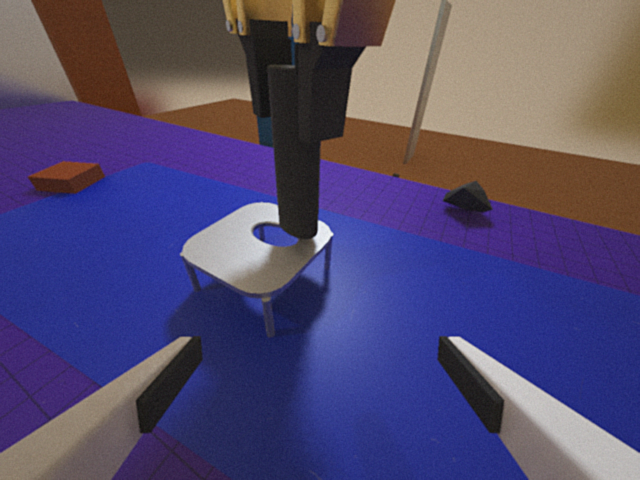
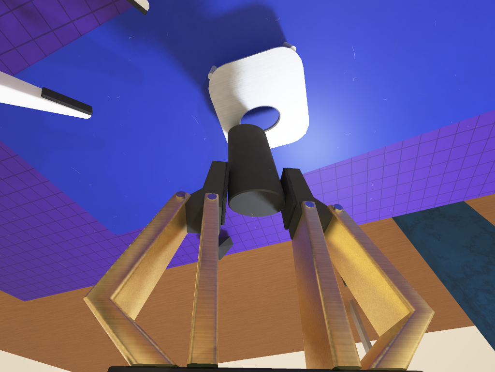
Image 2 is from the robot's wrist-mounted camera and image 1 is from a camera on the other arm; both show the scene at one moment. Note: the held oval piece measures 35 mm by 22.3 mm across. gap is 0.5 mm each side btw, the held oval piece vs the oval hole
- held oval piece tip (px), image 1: (298, 226)
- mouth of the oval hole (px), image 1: (274, 233)
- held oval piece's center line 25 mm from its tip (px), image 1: (297, 193)
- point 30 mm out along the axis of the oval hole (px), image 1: (271, 194)
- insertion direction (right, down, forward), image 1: [-0.04, 0.79, 0.61]
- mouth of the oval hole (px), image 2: (259, 120)
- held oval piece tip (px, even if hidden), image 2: (246, 135)
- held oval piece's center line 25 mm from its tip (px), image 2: (249, 148)
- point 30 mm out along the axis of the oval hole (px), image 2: (263, 134)
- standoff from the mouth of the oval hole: 6.7 mm
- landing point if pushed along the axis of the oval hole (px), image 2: (246, 132)
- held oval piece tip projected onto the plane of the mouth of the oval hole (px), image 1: (298, 234)

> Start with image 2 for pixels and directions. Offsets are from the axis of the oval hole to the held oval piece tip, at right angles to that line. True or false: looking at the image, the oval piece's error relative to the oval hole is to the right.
False

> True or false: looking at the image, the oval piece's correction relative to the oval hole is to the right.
True

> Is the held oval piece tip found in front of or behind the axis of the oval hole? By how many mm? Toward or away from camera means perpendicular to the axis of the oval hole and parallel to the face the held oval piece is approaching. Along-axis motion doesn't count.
9.1 mm behind

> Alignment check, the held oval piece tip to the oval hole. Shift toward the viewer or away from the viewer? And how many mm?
9.1 mm toward

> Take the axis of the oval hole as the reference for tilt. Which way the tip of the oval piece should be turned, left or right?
It should be turned to the right.

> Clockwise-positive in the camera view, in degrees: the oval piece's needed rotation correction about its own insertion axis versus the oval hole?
-23°

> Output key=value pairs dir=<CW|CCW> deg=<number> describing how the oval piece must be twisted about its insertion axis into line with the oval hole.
dir=CCW deg=23

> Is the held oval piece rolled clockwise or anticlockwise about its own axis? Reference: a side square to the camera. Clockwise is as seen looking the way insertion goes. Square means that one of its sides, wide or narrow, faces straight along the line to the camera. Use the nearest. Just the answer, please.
clockwise

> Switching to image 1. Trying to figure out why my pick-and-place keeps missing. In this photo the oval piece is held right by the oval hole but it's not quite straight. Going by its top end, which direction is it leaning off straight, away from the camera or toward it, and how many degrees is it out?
Away from the camera, 2°

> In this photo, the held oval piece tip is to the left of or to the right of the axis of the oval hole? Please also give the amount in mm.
16.1 mm right

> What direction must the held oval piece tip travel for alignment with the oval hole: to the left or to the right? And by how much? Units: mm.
16.1 mm left
